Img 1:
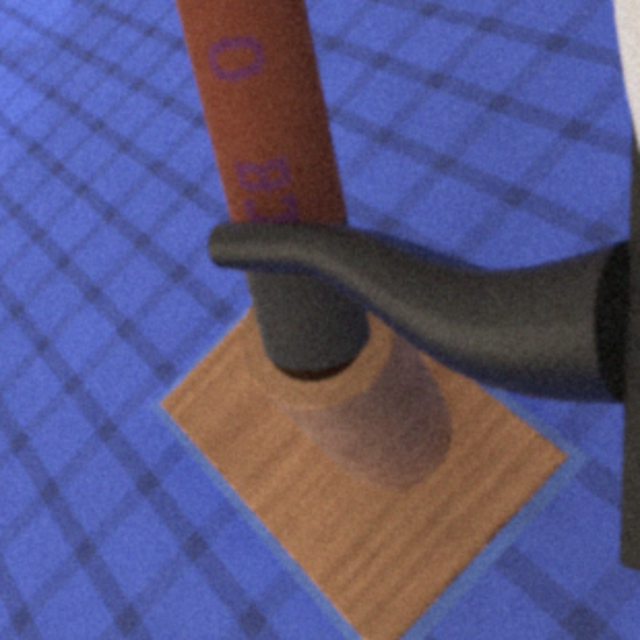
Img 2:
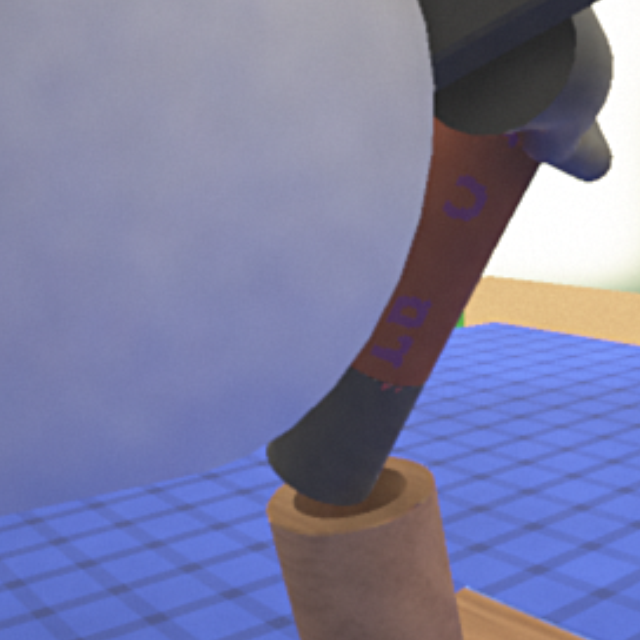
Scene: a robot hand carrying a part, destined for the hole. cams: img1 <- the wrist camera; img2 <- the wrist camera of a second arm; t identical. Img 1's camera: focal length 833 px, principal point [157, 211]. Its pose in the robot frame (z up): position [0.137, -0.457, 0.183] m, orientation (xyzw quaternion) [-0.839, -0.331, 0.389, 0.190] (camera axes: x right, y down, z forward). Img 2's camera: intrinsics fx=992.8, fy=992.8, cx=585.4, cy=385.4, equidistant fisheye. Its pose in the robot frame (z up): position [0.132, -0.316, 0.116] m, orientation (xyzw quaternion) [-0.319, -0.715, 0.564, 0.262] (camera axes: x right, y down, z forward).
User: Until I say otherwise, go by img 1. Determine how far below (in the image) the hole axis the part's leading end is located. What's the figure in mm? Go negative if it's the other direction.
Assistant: 4
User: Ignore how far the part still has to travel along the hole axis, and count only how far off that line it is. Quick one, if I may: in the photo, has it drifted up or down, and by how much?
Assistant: Down, 4 mm
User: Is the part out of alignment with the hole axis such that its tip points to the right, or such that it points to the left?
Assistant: left
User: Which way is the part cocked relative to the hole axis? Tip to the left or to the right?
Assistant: left
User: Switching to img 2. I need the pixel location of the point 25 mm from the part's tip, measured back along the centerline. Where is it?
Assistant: [380, 340]
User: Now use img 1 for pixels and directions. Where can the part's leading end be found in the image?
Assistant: [316, 340]
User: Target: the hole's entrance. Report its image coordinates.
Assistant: [314, 330]
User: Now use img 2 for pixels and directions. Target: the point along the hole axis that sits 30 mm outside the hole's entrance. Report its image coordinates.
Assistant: [315, 315]
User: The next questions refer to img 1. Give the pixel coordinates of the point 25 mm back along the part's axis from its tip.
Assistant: [286, 208]
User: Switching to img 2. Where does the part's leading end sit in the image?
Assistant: [317, 471]
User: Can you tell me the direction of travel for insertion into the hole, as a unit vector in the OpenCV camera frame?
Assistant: [0.09, 0.93, 0.35]
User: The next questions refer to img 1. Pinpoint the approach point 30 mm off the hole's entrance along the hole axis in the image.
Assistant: [255, 252]
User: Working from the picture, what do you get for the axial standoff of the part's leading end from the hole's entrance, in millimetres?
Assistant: 5
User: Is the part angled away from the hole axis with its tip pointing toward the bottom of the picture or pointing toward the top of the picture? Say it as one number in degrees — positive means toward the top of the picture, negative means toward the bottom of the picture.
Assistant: -33
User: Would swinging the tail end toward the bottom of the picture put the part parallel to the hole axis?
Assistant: yes
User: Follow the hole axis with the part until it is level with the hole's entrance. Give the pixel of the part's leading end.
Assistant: [325, 351]
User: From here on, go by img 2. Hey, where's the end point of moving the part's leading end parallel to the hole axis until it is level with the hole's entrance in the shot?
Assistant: [323, 498]
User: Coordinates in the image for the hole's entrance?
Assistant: [349, 491]
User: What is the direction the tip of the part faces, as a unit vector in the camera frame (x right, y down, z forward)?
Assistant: [-0.48, 0.82, 0.32]
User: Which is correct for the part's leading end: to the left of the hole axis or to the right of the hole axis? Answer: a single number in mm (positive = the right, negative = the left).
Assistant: -4
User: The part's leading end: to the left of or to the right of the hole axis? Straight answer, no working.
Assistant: left
